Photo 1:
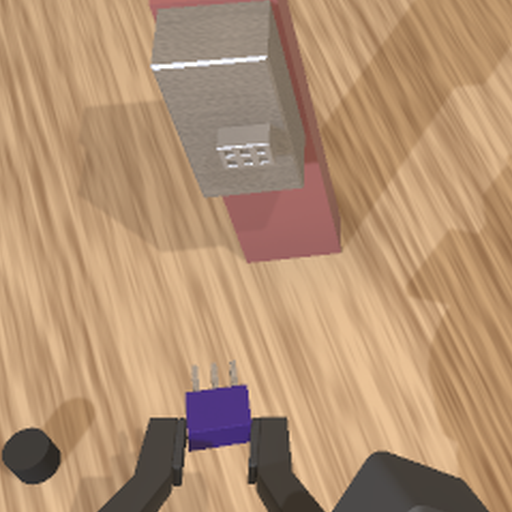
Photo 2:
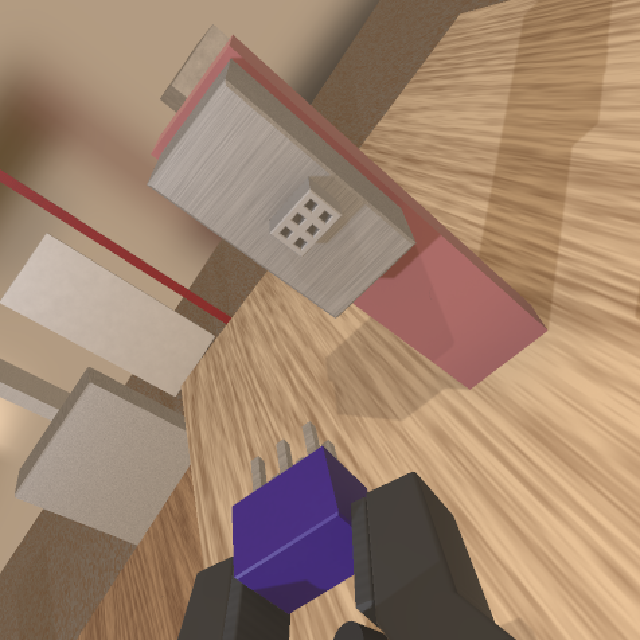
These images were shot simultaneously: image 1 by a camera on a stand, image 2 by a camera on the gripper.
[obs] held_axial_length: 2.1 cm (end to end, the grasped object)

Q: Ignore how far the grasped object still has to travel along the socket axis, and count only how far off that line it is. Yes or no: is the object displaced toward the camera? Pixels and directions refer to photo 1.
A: Yes
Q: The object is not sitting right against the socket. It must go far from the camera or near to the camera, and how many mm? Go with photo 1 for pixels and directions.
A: Far from the camera, by 2 mm.
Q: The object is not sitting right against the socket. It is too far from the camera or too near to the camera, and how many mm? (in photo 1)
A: Too near to the camera, by 2 mm.
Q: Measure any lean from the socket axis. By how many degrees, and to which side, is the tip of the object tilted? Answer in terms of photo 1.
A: 8° to the left
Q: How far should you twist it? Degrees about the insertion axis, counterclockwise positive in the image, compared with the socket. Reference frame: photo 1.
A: +13
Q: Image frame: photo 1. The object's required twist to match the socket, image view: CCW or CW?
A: CCW
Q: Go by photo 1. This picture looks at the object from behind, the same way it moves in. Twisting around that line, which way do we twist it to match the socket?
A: Counterclockwise.
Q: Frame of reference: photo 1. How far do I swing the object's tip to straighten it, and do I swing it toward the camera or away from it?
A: 2°, toward the camera
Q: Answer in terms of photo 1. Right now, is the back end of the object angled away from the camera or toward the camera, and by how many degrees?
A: Toward the camera, 2 degrees
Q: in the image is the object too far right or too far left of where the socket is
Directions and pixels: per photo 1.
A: too far left
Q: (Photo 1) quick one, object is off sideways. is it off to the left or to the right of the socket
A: to the left
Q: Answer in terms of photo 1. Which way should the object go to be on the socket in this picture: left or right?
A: right
